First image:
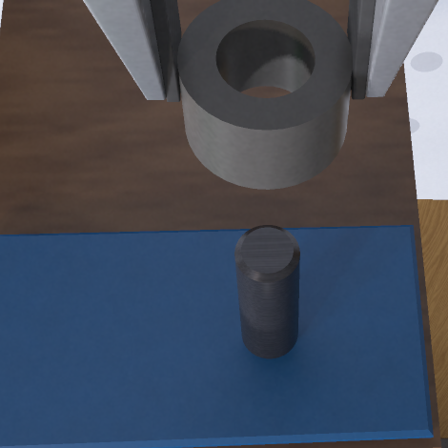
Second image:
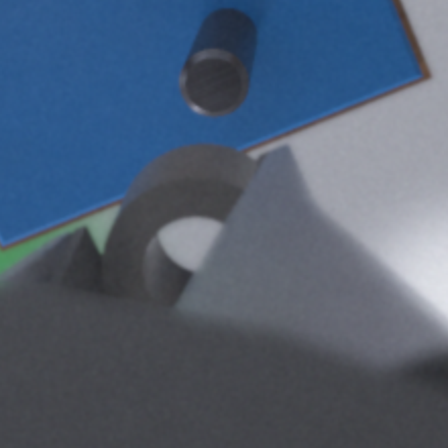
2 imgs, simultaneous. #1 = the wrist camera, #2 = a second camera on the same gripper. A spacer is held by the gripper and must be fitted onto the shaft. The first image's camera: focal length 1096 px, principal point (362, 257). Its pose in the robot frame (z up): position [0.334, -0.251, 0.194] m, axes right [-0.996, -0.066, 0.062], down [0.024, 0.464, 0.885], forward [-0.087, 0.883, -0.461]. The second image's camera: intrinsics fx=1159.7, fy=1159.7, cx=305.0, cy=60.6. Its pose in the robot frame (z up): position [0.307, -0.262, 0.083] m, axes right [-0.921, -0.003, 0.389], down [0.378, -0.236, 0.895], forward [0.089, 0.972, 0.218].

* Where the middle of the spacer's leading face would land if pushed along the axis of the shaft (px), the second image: (231, 116)
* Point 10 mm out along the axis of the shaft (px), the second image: (207, 104)
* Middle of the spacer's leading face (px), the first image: (266, 122)
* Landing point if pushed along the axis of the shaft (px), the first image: (270, 281)
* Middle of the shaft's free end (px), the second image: (213, 84)
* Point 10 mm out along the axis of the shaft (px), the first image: (266, 216)
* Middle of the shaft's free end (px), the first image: (267, 250)
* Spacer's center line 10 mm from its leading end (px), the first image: (265, 67)
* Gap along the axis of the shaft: 41 mm
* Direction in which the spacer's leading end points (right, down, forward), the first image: [-0.07, 0.48, 0.88]
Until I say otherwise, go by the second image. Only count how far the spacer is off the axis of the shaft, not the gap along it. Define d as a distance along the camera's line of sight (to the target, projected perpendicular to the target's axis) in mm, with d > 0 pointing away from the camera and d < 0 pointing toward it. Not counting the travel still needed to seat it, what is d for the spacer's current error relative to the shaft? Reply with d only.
4
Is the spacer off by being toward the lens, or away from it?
Away from the lens, 4 mm.
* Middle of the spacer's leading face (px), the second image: (206, 226)
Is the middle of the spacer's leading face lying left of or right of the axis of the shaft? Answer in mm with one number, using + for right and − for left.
3
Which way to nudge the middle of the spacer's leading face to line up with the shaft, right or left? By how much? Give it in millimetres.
Left, 3 mm
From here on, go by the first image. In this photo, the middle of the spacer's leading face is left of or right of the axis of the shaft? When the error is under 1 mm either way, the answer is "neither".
neither
